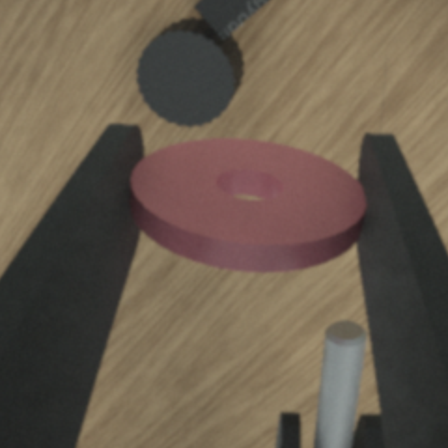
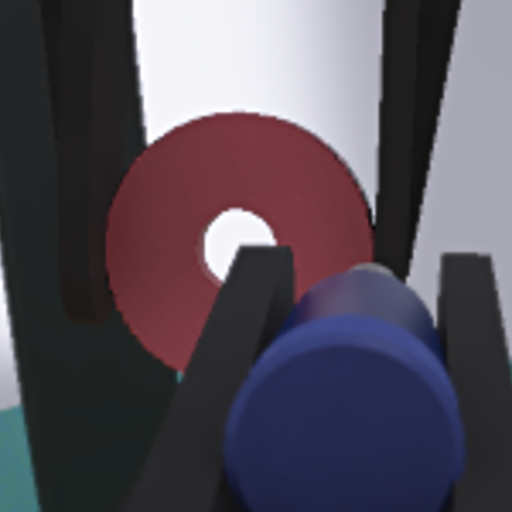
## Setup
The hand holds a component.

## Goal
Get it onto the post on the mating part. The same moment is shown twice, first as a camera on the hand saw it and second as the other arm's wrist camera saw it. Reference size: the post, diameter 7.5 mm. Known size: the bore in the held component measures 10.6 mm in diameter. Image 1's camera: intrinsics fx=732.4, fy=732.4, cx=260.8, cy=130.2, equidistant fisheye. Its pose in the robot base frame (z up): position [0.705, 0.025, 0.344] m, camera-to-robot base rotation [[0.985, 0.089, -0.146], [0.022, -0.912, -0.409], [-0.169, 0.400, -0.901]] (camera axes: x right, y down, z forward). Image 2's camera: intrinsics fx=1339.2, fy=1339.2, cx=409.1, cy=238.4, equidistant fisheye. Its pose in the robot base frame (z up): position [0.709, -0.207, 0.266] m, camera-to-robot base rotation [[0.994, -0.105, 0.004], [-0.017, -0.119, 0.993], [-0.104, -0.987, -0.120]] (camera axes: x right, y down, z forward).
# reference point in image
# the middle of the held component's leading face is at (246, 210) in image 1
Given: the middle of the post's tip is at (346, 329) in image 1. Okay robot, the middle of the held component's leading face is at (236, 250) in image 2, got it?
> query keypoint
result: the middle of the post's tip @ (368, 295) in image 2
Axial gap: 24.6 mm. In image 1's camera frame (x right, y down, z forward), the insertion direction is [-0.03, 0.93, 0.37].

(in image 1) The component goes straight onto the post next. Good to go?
No. Tilt the component's tail end 4° left, pivoting on its leading end. Move the component 18 mm right and 3 mm farther from the camera. Then guide it straight on.
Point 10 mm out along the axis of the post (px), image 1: (351, 283)
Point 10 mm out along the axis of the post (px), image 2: (370, 286)
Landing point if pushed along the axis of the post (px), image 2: (210, 268)
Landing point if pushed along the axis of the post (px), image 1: (243, 335)

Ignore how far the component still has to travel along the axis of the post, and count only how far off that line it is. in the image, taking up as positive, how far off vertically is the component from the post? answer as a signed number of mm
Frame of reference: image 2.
+3 mm

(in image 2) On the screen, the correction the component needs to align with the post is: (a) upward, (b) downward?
(b) downward
